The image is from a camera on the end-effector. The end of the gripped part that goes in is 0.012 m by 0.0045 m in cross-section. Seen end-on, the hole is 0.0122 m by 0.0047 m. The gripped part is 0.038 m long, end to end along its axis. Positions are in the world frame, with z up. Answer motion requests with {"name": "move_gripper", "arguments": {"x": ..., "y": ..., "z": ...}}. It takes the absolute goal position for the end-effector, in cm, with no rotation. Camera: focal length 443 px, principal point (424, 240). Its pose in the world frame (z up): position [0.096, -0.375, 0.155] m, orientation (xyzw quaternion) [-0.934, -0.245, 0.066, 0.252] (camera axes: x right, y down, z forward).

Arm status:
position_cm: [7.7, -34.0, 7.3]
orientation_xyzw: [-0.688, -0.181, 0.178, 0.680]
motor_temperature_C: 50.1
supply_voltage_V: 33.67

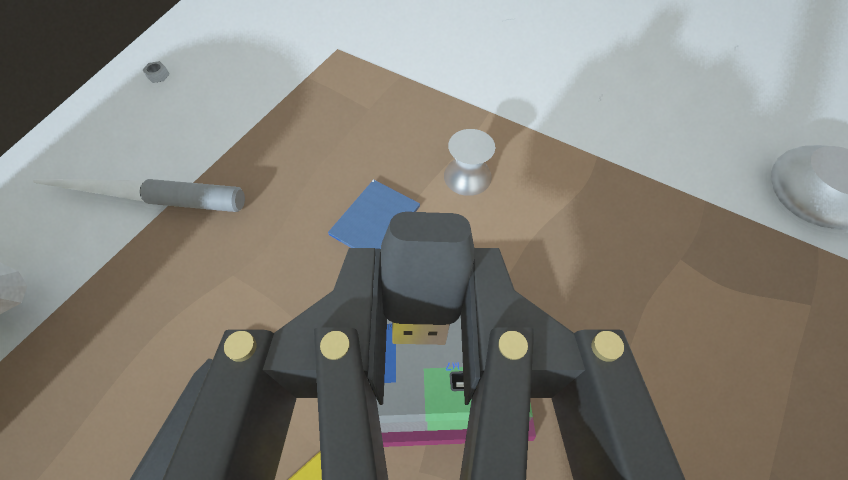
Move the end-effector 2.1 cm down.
{"name": "move_gripper", "arguments": {"x": 7.7, "y": -34.0, "z": 5.2}}
